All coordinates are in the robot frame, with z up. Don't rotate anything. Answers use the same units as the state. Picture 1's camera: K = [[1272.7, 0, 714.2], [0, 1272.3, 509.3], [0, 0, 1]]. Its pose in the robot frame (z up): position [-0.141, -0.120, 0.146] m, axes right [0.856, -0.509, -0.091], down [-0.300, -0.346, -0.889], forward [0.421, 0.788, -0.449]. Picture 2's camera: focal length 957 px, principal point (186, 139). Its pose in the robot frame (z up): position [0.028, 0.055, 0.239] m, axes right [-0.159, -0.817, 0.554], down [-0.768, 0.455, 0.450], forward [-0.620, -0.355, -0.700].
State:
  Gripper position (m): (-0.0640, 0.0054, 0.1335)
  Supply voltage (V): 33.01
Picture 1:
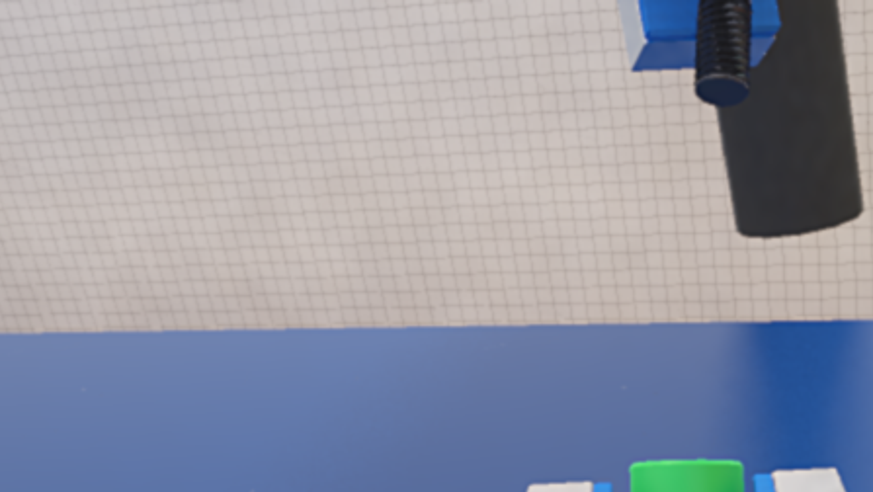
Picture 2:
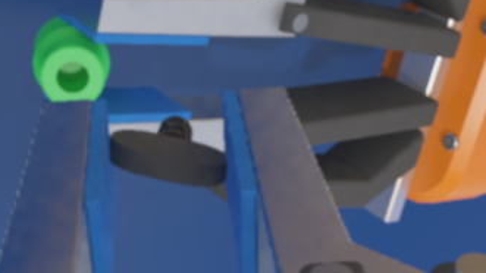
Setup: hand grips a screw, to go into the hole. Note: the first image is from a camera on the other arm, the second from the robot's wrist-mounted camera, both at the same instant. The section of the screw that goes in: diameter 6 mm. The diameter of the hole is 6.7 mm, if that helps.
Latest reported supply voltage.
33.01 V
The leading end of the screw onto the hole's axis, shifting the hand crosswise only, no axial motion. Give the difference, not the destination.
(0.0025, 0.0146, -0.0071)
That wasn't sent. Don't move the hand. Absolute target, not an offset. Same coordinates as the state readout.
(-0.0640, 0.0054, 0.1335)
